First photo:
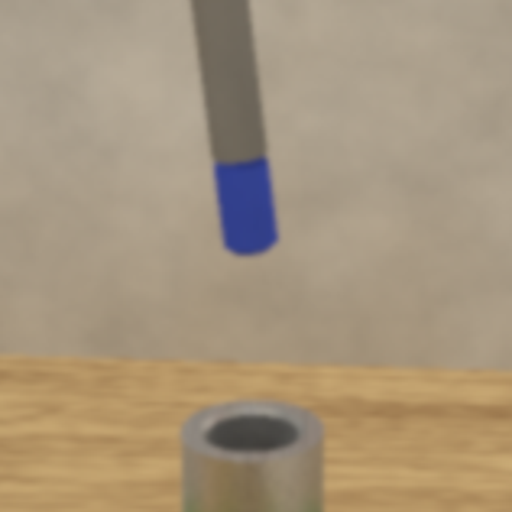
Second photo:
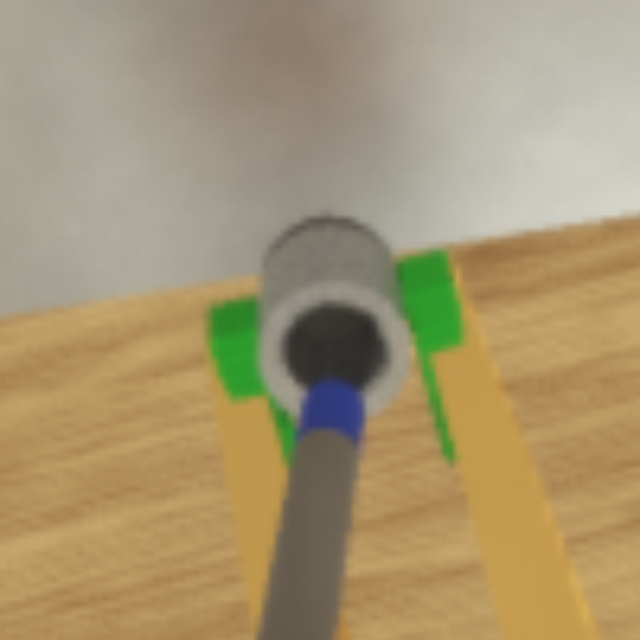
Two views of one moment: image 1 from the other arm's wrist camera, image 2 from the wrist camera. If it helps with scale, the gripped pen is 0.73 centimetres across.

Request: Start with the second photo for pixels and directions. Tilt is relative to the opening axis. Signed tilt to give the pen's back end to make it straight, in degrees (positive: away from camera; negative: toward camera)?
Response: -4°
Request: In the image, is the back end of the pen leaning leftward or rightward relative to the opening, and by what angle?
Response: Leftward, 6°
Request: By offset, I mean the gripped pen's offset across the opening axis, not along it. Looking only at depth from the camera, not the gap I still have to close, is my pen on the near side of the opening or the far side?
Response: It's on the near side.
